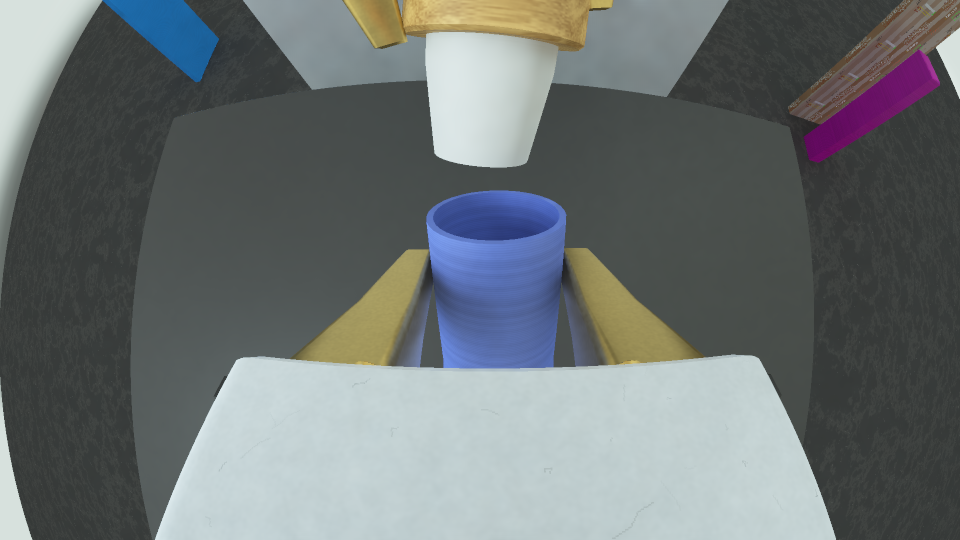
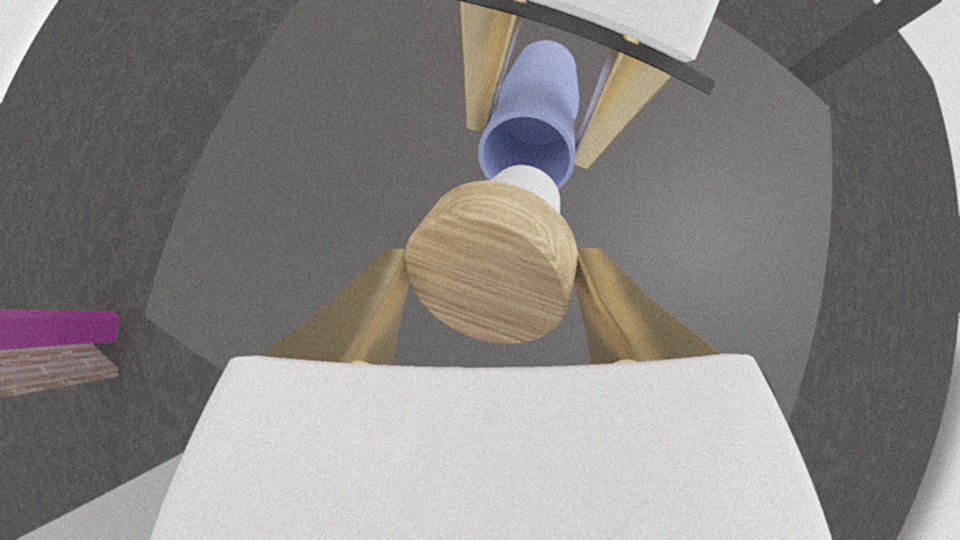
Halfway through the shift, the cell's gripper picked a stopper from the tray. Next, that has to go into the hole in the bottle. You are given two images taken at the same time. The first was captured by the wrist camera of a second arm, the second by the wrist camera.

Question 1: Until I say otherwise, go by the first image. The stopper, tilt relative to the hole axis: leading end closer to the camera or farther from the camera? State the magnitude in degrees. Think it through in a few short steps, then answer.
If it were straight, the stopper would be seen about 77° from end-on
It's seen about 76° from end-on
Its tail end leans 77 - 76 = 1° closer to the camera, so its leading end points farther from the camera
Final answer: Farther, 1 deg

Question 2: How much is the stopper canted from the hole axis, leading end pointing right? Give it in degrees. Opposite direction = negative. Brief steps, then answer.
Leading end at [481, 154]
30 mm back along its center line: [493, 28]
If it were straight, that would be at [476, 28]
The difference has a component of 17.5 px right
At about 4.55 px/mm, that's 17.5 / 4.55 = 3.8 mm
Its tail end leans asin(3.8 / 30) = 7° that way, so its leading end points left
Final answer: -7

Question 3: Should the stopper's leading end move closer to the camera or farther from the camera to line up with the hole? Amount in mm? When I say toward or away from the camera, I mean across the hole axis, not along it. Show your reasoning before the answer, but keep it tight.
The first image: leading end at [481, 154], hole at [496, 212]
The second image: leading end at [524, 197], hole at [526, 157]
Let g be the gap along the axis, d the offset away from the first image's camera, and s the offset to the right in the first image
s ≈ -3.1 mm
In the first image it looks 14.1 mm out along the axis: 0.93 g + 0.37 d + 0.01 s = 14.1
In the second image it looks 12.4 mm out along the axis: 0.45 g + 0.89 d - 0.07 s = 12.4
Solving: g = 12.2 mm, d = 7.5 mm
Final answer: Closer, 7.5 mm
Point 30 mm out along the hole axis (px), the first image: [492, 80]
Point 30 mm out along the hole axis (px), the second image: [514, 207]
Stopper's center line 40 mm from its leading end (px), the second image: [485, 279]
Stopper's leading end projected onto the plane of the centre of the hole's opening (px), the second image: [528, 178]
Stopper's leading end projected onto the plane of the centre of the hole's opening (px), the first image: [482, 201]

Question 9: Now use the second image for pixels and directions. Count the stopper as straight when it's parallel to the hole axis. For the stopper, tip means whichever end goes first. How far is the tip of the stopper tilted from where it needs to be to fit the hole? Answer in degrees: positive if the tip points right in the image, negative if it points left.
+7°

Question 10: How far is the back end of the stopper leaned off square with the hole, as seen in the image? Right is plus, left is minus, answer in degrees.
-7°

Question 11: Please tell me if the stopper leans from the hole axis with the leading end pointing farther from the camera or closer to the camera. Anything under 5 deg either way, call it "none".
none
